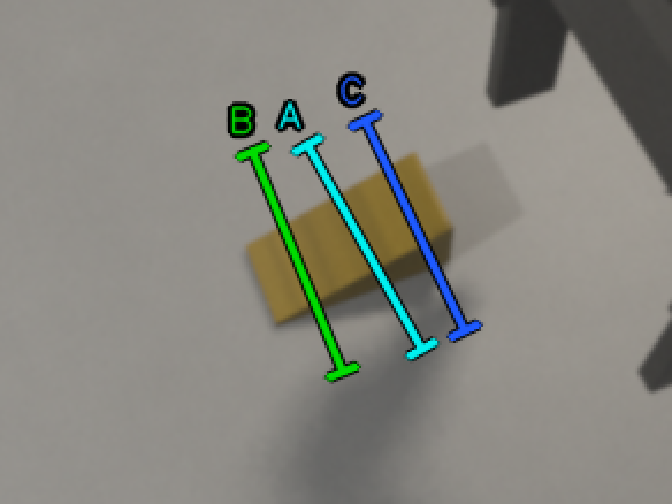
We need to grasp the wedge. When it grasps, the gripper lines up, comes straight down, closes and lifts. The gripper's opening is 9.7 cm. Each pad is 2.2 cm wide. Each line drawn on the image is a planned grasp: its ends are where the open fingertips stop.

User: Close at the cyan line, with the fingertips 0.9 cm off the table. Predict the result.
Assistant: It's held firmly, and lifts cleanly.
